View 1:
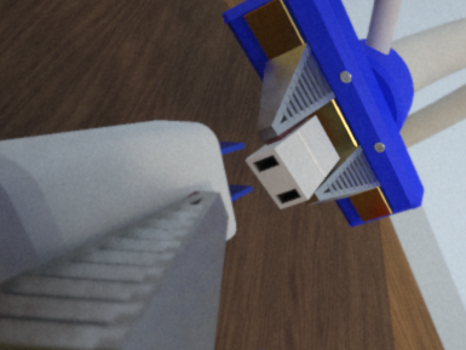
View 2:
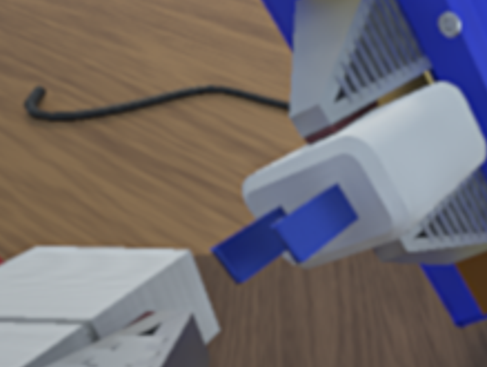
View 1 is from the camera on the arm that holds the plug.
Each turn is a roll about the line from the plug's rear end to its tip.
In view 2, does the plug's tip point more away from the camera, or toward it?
Toward
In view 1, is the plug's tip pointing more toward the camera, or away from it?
Away
